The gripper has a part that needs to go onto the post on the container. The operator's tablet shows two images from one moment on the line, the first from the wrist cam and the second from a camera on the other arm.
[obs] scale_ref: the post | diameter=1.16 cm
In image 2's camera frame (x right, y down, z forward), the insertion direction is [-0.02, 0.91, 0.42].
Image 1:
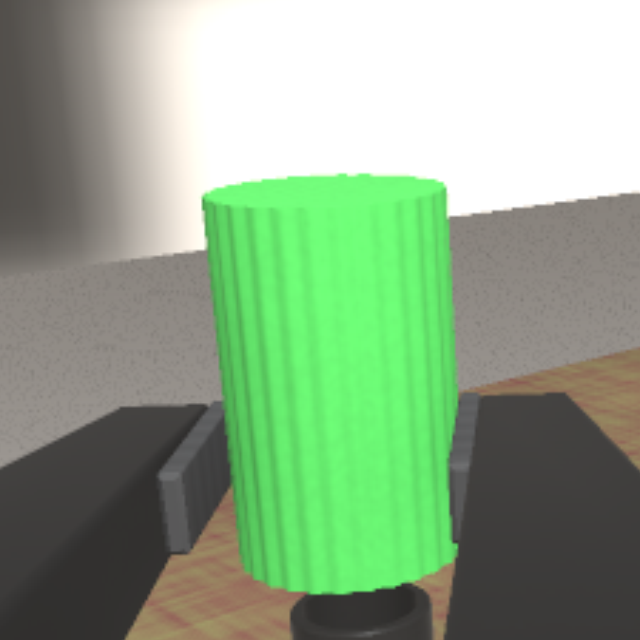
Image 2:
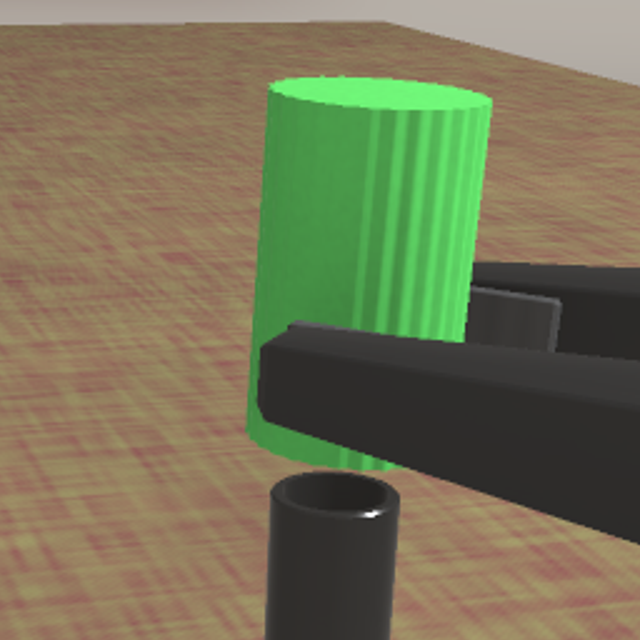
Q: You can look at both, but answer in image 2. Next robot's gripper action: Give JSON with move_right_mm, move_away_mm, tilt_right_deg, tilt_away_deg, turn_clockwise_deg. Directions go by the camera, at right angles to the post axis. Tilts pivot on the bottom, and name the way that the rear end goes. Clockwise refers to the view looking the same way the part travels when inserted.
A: {"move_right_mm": -0.8, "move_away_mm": 0.3, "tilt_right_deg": -2, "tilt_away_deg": 0, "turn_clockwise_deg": 0}
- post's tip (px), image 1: [360, 604]
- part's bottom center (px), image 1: [354, 546]
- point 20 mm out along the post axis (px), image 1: [342, 370]
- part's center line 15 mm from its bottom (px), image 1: [340, 368]
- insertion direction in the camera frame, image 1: [0.02, 0.96, 0.27]
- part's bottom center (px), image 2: [347, 435]
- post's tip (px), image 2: [335, 492]
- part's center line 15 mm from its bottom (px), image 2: [363, 264]
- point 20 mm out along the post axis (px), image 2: [348, 268]
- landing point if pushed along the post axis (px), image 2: [344, 493]
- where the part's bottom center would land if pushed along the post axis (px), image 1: [359, 608]
